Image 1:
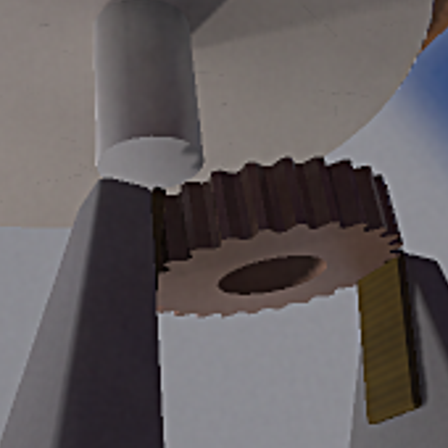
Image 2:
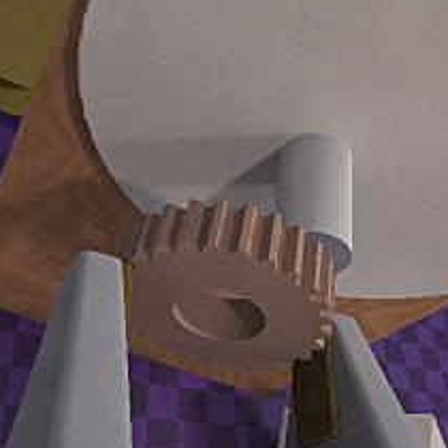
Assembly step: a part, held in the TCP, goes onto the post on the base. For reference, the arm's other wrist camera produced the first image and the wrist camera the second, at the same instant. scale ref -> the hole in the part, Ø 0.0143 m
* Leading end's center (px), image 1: [261, 217]
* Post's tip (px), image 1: [151, 164]
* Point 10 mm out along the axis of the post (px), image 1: [155, 233]
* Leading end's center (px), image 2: [227, 273]
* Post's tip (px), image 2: [311, 256]
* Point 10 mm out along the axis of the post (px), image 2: [309, 306]
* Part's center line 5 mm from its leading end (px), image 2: [222, 298]
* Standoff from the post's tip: 8 mm
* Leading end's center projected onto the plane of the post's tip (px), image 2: [233, 234]
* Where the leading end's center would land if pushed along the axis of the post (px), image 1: [253, 166]
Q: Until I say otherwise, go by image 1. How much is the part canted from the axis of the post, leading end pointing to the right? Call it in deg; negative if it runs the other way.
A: -3
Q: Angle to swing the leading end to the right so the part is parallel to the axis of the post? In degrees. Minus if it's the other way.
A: 3
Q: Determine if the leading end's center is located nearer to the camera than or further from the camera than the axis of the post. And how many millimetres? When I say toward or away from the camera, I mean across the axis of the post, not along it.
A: Further, 4 mm
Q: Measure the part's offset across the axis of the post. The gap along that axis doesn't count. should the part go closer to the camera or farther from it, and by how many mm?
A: closer to the camera, 4 mm
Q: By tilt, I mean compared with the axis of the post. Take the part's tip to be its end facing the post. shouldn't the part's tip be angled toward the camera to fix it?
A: no
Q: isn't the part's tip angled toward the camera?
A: yes
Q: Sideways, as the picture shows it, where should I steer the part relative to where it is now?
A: Further left
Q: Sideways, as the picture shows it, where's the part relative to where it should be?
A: Too far right
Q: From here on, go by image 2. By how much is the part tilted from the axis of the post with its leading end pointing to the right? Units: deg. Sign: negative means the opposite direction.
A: 3
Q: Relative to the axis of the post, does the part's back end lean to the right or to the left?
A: Left
